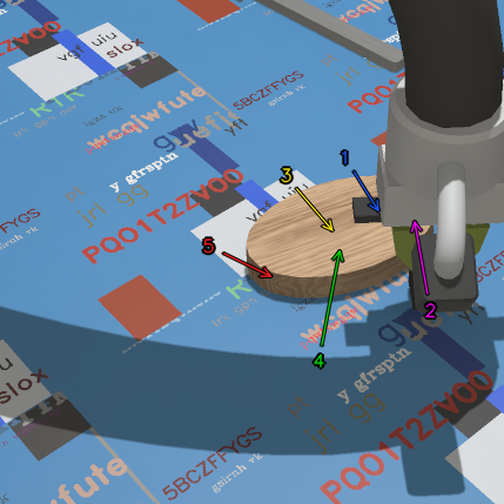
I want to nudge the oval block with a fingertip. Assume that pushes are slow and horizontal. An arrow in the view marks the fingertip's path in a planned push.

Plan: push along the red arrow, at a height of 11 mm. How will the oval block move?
It slides, and turns counterclockwise by about 20° (seen from above).
